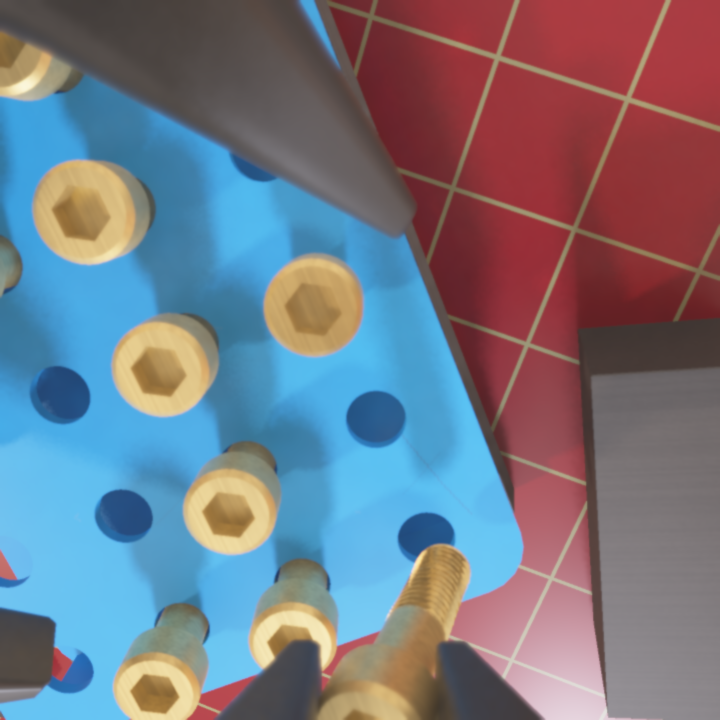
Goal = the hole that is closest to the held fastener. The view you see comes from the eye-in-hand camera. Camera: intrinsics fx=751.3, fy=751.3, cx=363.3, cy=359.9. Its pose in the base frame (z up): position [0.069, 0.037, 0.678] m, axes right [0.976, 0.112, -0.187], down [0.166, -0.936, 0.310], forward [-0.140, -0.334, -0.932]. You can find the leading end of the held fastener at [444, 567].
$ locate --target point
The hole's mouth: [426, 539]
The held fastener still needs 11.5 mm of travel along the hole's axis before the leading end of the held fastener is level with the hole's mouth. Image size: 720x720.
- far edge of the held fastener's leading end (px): [448, 592]
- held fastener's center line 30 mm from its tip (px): [400, 666]
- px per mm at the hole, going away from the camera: 4.7
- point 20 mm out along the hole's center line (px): [435, 594]
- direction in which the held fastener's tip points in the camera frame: [0.31, -0.22, 0.92]
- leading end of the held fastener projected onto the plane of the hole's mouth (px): [439, 537]
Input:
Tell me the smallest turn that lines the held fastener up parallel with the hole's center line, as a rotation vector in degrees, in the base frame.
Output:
[-1, 18, -1]
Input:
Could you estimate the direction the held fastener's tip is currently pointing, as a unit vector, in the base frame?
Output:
[0.14, -0.07, -0.99]
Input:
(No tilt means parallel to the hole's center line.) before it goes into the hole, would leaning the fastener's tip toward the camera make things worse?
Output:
no
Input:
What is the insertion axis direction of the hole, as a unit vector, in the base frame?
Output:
[-0.17, -0.09, -0.98]
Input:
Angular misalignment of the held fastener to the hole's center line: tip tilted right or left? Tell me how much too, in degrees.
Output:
right, 17.4°
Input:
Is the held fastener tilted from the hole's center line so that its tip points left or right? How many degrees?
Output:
right, 17.4°
